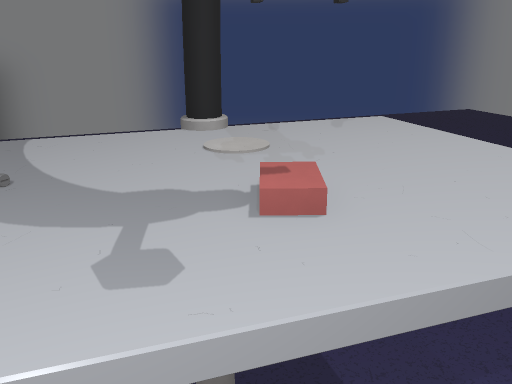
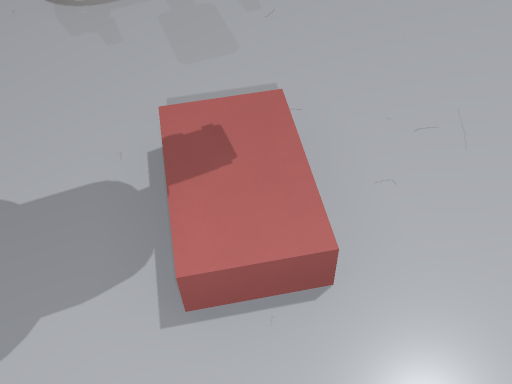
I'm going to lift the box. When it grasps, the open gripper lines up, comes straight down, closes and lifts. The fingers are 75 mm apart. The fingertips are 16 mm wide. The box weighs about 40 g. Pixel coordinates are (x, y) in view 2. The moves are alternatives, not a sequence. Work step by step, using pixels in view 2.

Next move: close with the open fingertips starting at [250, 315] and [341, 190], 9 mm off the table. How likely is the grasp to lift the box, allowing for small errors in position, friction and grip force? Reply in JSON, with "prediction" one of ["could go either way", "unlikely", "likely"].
Way in: clear.
The fingers overlap it by 18 mm from their tips.
They meet a corner or a slope.
That's too steep for friction to hold.
Answer: {"prediction": "unlikely"}

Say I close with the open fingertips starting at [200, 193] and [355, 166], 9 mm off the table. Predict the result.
Way in: a finger hits the box at [193, 182].
Answer: A finger hits the box on the way in.

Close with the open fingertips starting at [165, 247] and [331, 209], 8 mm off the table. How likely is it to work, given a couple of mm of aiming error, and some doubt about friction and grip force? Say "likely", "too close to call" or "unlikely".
Way in: clear.
The fingers overlap it by 18 mm from their tips.
Width at the pads: 62 mm
Once gripped, the pads press on it head-on.
Weight: about 40 g
Center of mass: [238, 188], 19 mm horizontally from the middle of where it's gripped
The pads can hold that.
Answer: likely

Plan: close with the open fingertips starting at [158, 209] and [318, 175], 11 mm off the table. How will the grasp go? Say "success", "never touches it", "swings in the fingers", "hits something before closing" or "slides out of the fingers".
Way in: clear.
The fingers overlap it by 15 mm from their tips.
Width at the pads: 62 mm
Once gripped, the pads press on it head-on.
Weight: about 40 g
Center of mass: [238, 188], 1 mm horizontally from the middle of where it's gripped
The pads can hold that.
Answer: success

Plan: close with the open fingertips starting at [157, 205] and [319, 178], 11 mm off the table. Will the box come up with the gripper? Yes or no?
Way in: clear.
The fingers overlap it by 15 mm from their tips.
Width at the pads: 61 mm
Once gripped, the pads press on it head-on.
Weight: about 40 g
Center of mass: [238, 188], 1 mm horizontally from the middle of where it's gripped
The pads can hold that.
Answer: Yes

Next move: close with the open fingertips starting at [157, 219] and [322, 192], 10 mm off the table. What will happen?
Way in: clear.
The fingers overlap it by 16 mm from their tips.
Width at the pads: 61 mm
Once gripped, the pads press on it head-on.
Weight: about 40 g
Center of mass: [238, 188], 8 mm horizontally from the middle of where it's gripped
The pads can hold that.
Answer: It's held firmly, and lifts cleanly.
